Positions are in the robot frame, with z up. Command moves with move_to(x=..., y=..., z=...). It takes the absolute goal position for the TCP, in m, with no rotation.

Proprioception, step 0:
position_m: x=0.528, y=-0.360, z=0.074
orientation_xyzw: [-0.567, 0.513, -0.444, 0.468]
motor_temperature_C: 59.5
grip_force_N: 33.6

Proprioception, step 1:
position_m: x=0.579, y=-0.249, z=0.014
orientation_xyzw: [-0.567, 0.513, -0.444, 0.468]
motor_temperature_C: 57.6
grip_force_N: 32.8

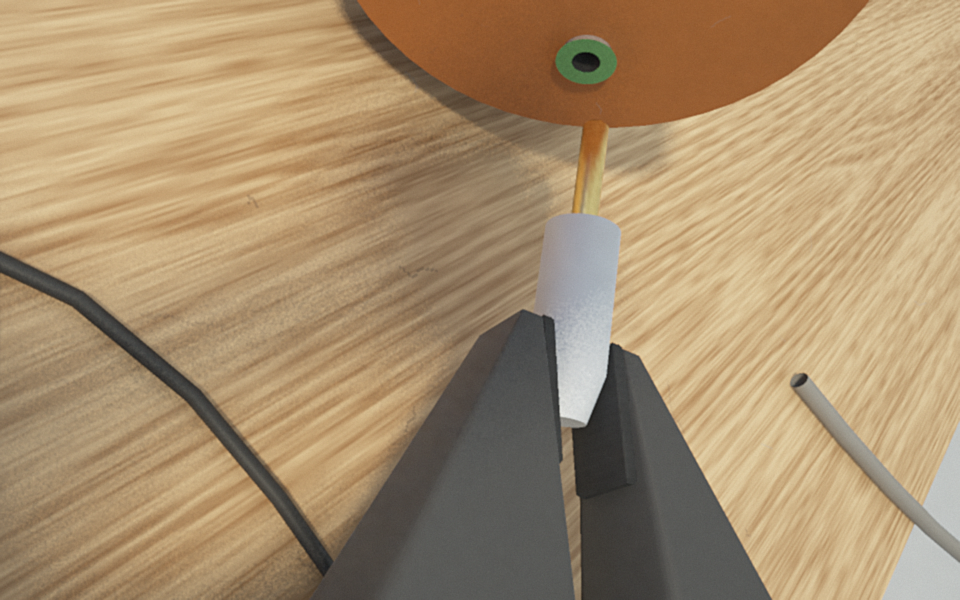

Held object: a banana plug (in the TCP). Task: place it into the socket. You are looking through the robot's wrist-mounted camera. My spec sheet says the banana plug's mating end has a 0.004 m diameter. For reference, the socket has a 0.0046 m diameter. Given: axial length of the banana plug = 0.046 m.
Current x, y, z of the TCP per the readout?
x=0.579, y=-0.249, z=0.014

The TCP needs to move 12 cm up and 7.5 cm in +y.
move_to(x=0.579, y=-0.174, z=0.134)
